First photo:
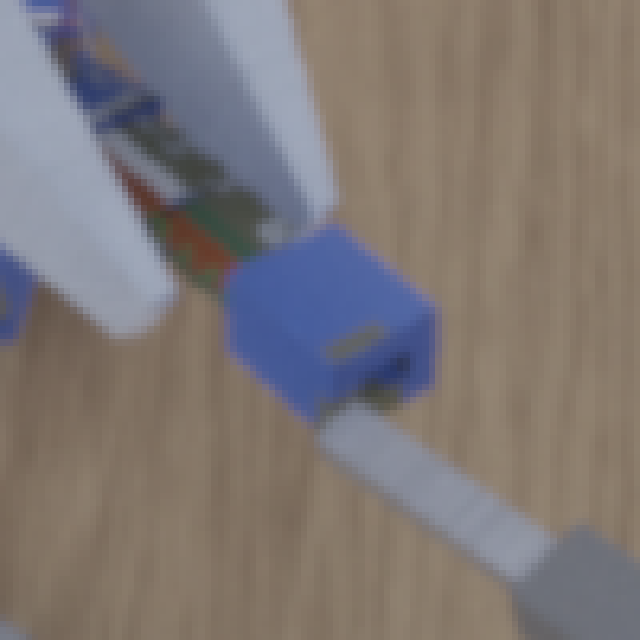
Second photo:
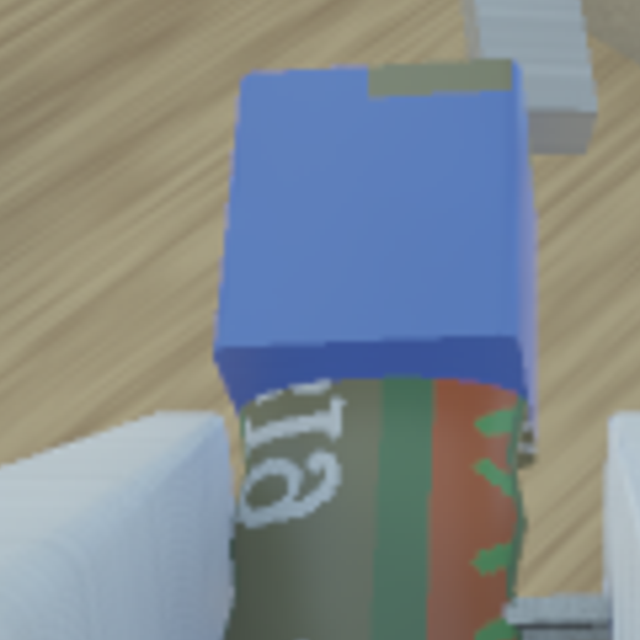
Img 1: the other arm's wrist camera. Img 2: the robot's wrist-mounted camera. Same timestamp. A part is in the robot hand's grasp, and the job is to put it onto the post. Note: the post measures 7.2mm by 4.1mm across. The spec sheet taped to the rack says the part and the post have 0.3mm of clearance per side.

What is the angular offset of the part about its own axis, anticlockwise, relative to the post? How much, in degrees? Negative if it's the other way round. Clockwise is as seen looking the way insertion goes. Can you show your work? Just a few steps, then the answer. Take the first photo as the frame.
Across its leading end, its midline runs from (330, 405) to (439, 347)
Matched to the post, that would run from (331, 417) to (438, 336)
So it's rolled about 15° anticlockwise
So: +15
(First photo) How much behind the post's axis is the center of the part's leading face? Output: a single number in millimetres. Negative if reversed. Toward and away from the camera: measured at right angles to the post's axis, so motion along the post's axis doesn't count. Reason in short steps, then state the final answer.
The first photo: leading end at (385, 376), post at (338, 428)
The second photo: leading end at (395, 141), post at (538, 131)
Let g be the gap along the axis, d the offset away from the first photo's camera, and s the offset downward in the first photo
s ≈ -8.6 mm
In the first photo it looks -0.9 mm out along the axis: 0.87 g - 0.5 d - 0.01 s = -0.9
In the second photo it looks -0.7 mm out along the axis: 0.75 g + 0.52 d + 0.41 s = -0.7
Solving: g = 1.1 mm, d = 3.9 mm
So: +3.9
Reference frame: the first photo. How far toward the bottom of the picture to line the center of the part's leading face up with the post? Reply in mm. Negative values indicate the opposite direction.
+8.6
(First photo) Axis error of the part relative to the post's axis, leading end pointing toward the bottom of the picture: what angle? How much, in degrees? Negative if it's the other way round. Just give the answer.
+5
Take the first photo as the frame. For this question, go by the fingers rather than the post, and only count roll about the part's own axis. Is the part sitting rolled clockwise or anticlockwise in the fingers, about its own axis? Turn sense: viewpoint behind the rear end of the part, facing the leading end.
Anticlockwise
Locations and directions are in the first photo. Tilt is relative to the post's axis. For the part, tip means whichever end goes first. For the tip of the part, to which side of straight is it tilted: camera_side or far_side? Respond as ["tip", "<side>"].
["tip", "camera_side"]
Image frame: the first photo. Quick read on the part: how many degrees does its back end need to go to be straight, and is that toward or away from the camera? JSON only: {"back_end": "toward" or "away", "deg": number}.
{"back_end": "toward", "deg": 3}
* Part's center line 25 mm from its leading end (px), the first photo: (260, 268)
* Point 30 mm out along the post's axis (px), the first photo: (168, 309)
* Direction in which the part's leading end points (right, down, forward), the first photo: [0.72, 0.56, -0.41]
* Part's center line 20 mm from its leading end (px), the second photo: (382, 406)
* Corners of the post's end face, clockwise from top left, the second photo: (489, 106), (598, 111), (585, 155), (479, 151)
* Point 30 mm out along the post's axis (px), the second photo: (596, 533)
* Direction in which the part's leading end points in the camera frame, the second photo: [0.00, -0.89, 0.46]
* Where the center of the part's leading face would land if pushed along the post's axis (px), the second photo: (393, 129)
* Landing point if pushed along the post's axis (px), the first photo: (391, 380)
